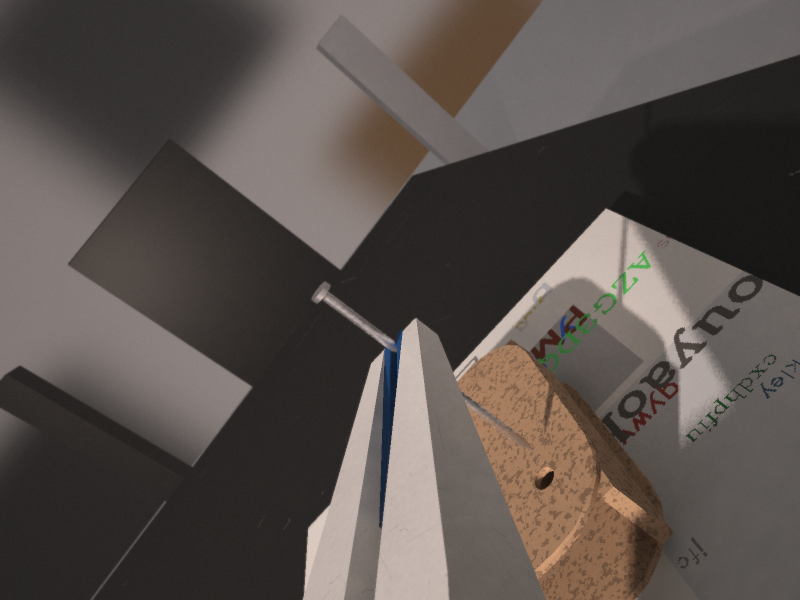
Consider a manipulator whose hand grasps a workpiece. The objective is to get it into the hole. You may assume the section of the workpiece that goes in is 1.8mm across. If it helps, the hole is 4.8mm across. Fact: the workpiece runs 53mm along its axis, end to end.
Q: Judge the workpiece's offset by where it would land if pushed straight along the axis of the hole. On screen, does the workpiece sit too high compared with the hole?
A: Yes

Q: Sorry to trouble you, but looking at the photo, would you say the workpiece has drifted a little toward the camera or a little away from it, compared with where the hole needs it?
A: away

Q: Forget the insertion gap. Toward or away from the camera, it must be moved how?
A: Toward the camera
